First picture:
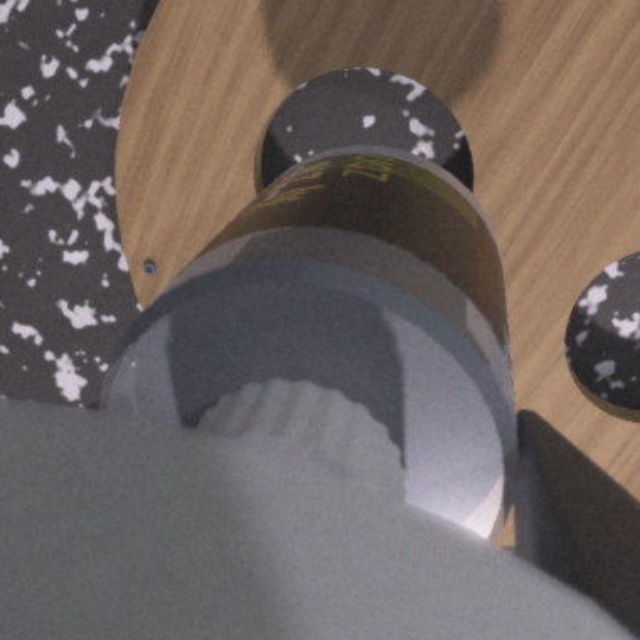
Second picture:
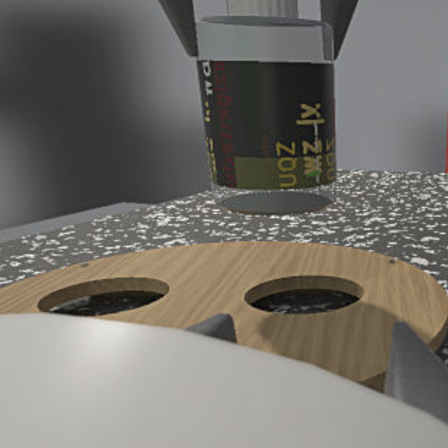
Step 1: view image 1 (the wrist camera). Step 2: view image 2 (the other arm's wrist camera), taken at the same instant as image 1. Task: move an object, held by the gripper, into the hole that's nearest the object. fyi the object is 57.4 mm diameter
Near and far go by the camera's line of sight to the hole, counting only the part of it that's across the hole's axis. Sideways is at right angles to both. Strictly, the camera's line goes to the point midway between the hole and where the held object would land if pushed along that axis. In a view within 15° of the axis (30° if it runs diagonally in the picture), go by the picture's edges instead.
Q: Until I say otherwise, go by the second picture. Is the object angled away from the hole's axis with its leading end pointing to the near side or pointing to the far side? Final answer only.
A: far side
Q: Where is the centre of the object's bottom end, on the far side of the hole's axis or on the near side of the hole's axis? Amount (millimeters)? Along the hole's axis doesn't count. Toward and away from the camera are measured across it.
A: far side, 7 mm
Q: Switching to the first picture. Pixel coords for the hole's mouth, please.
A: (361, 177)
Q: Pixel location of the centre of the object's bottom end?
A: (369, 273)
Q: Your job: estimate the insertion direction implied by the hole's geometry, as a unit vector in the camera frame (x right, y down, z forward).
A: [0.08, -0.58, 0.81]
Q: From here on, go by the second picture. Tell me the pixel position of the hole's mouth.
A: (304, 292)
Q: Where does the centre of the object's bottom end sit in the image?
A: (276, 202)
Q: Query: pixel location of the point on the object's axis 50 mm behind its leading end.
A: (268, 86)
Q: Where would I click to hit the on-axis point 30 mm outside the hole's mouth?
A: (300, 233)
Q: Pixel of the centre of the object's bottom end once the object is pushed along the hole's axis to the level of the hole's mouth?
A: (284, 289)
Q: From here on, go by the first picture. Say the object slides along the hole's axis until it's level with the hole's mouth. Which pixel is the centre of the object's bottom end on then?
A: (390, 211)
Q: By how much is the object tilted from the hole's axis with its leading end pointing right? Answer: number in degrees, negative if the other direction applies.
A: 1
